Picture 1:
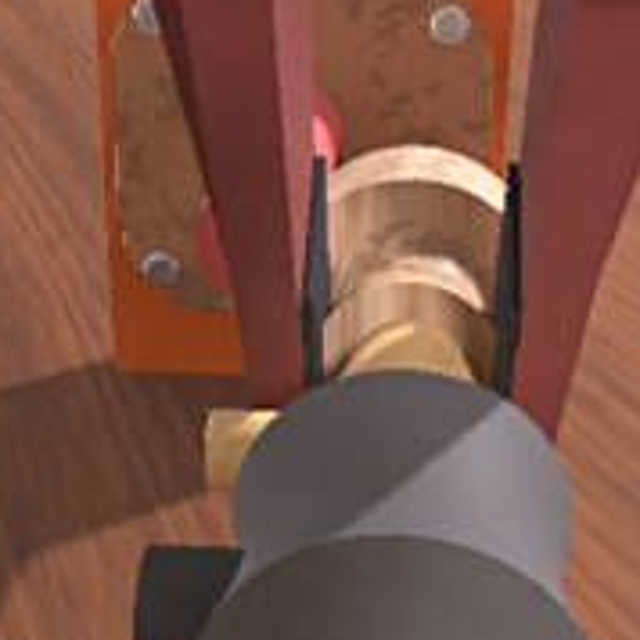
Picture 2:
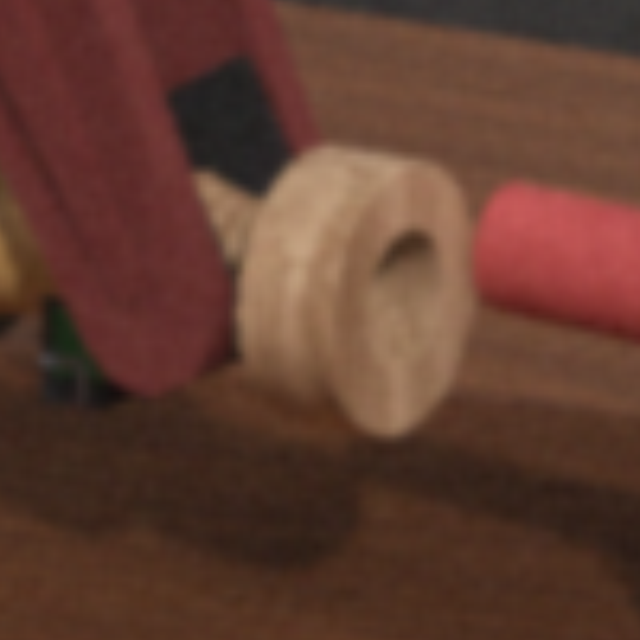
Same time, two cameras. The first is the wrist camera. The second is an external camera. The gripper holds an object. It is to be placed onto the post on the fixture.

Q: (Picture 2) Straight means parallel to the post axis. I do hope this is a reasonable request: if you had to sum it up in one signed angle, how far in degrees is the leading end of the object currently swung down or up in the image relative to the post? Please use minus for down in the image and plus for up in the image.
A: +3°
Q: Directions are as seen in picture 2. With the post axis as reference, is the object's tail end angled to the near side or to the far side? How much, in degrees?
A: Far side, 1 deg
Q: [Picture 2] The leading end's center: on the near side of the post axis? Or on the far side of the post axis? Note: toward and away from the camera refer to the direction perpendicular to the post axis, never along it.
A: Near side
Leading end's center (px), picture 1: (411, 266)
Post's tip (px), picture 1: (252, 242)
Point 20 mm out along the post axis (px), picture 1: (221, 323)
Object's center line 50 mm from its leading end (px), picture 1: (398, 583)
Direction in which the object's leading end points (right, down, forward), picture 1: [0.05, -0.45, 0.89]
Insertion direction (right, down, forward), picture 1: [0.06, -0.41, 0.91]
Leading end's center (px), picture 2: (406, 300)
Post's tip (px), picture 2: (506, 246)
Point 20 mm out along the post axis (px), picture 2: (308, 202)
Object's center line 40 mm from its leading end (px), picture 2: (16, 228)
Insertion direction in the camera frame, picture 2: [0.81, 0.12, -0.57]
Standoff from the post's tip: 1 mm
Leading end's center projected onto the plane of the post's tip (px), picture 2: (412, 301)
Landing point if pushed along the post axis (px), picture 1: (412, 264)
